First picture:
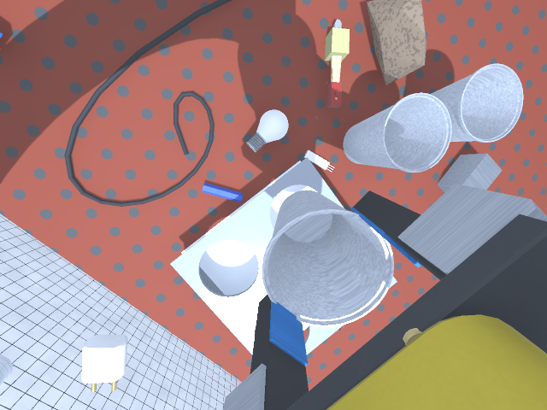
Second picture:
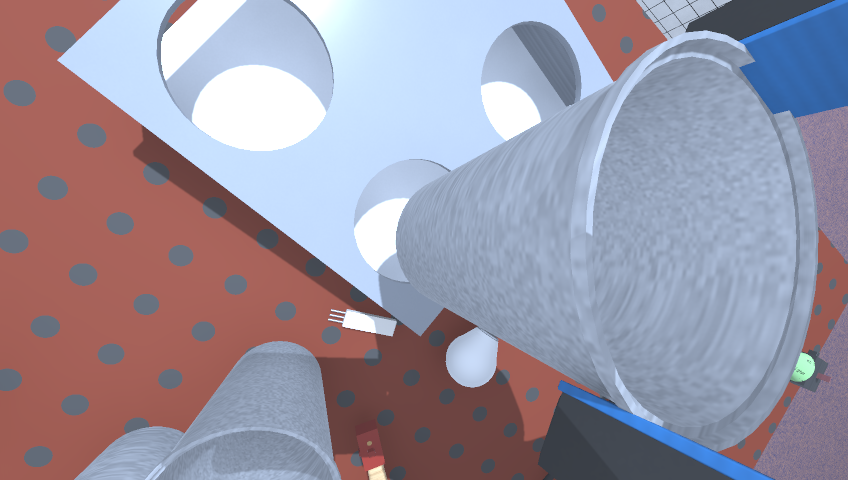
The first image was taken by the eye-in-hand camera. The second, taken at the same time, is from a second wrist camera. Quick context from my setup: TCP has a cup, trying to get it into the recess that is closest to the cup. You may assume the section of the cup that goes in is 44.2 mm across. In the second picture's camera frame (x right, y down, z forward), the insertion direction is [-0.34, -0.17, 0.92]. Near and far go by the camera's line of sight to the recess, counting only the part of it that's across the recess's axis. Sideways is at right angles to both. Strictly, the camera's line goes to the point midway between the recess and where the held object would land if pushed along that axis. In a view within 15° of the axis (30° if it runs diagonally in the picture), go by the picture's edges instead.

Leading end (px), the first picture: [305, 217]
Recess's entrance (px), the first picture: [299, 213]
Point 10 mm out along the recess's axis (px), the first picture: [301, 215]
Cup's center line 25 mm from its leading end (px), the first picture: [310, 228]
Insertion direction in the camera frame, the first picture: [-0.11, -0.09, 0.99]
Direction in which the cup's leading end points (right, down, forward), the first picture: [0.01, -0.24, 0.97]
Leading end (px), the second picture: [454, 240]
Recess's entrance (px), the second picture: [417, 223]
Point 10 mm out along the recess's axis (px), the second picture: [425, 226]
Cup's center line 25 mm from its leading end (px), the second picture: [497, 241]
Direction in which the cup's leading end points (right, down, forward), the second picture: [-0.42, 0.00, 0.91]
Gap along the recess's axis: 34 mm
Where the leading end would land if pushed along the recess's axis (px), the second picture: [422, 227]
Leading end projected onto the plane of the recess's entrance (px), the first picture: [296, 211]
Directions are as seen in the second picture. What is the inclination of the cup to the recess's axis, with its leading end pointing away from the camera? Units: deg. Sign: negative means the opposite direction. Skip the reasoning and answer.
-1
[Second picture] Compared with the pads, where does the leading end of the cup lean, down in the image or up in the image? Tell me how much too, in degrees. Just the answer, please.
0°
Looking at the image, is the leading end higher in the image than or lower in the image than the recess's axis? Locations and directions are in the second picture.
Lower
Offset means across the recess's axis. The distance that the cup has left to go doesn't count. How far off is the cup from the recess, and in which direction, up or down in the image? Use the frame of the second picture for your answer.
1 mm down
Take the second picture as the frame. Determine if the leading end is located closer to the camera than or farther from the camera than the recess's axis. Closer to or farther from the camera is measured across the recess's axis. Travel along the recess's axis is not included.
Farther
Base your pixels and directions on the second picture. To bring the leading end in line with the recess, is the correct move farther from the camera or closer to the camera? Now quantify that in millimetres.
3 mm closer
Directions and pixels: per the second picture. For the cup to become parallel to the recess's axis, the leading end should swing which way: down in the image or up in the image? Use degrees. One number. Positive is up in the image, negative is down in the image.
11
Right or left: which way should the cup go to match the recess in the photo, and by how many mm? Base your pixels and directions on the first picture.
Right, 2 mm
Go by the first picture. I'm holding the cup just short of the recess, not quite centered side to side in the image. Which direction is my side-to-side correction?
Rightward.
